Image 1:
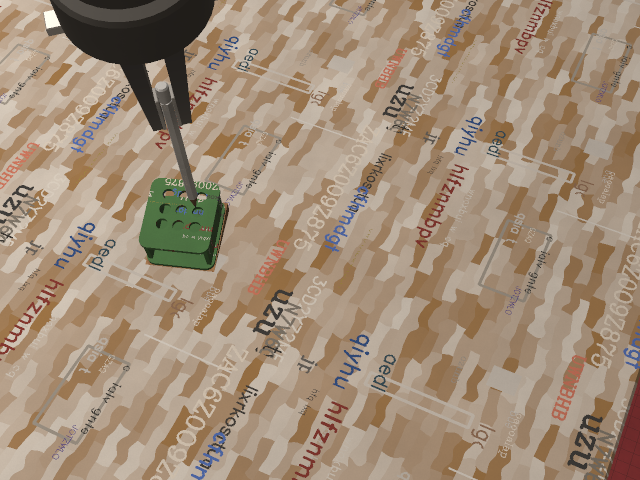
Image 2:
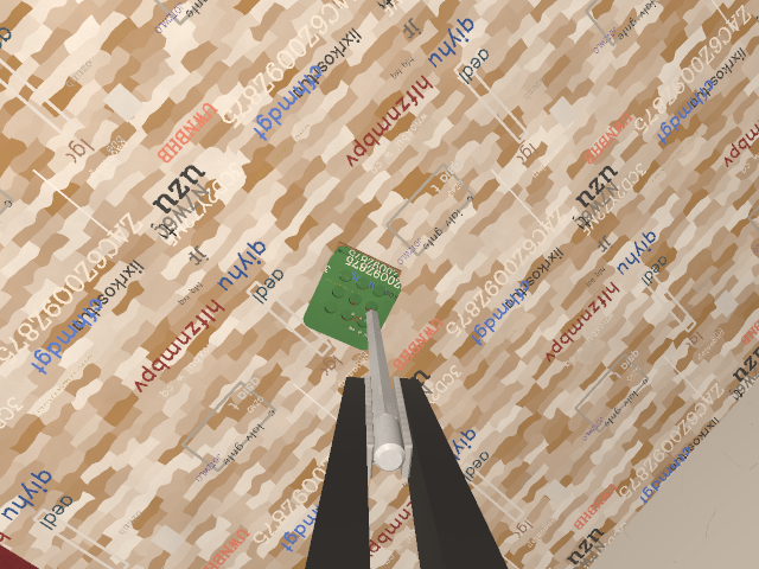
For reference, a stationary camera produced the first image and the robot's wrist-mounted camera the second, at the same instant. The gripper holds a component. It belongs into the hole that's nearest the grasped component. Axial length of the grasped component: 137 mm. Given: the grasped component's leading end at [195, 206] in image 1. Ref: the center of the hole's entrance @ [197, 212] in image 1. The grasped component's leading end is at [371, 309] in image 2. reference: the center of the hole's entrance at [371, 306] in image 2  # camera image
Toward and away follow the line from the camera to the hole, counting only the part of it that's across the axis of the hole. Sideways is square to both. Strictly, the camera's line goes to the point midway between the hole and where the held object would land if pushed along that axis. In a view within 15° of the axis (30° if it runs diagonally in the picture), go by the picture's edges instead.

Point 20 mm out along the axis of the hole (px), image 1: [193, 199]
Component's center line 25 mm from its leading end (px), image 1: [190, 188]
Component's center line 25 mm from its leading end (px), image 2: [372, 320]
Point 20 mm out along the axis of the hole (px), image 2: [371, 317]
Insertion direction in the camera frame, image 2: [-0.04, -0.26, 0.96]
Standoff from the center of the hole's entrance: 7.0 mm
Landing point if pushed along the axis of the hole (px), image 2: [371, 305]
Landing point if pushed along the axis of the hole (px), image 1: [197, 211]
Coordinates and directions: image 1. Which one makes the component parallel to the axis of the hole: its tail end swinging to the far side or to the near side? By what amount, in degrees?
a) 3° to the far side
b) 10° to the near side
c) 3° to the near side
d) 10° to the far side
c
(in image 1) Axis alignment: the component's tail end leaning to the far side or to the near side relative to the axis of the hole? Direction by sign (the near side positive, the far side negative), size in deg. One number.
-3
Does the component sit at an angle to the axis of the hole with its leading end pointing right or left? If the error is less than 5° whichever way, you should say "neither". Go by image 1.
neither
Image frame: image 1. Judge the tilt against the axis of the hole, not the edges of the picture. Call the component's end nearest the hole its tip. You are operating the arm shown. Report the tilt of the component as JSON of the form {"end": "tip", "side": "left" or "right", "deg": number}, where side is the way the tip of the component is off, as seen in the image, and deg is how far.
{"end": "tip", "side": "left", "deg": 2}
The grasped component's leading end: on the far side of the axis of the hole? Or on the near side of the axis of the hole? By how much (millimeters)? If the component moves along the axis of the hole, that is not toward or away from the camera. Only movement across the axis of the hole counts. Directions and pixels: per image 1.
Far side, 0.8 mm
